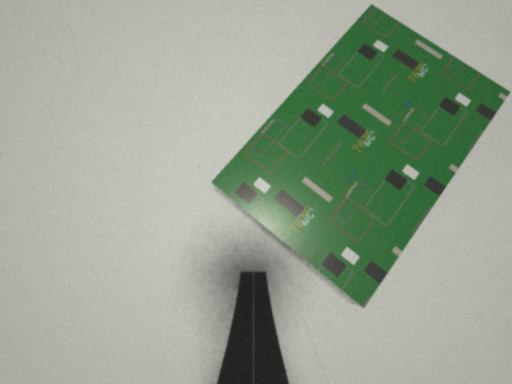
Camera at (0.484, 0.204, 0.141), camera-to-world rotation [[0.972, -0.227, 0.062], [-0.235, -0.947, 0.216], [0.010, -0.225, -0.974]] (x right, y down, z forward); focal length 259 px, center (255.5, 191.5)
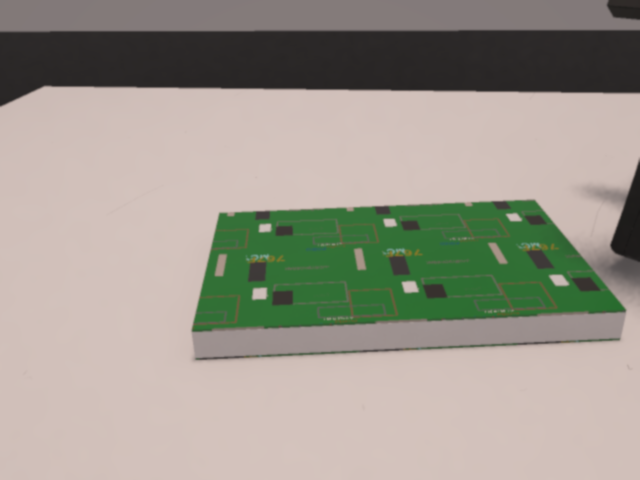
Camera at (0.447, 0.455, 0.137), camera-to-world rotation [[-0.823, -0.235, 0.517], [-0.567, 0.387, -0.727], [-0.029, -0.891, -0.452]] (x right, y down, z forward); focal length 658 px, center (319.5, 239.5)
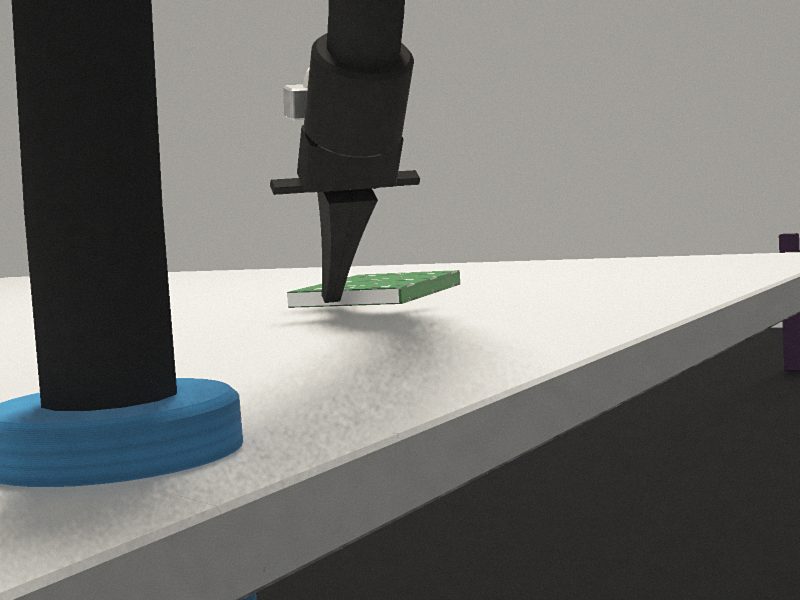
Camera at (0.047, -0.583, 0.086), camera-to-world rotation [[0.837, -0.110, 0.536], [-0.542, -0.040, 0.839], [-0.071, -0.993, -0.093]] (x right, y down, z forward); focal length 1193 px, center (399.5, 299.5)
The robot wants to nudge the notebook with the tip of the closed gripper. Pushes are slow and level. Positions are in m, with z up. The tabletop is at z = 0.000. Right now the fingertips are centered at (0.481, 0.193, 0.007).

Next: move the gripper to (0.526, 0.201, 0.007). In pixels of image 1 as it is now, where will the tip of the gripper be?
(335, 238)

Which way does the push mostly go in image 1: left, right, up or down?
right

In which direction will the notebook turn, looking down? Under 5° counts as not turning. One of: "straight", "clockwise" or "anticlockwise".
anticlockwise

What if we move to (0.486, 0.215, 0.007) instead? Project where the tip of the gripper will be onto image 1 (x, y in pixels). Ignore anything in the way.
(253, 229)
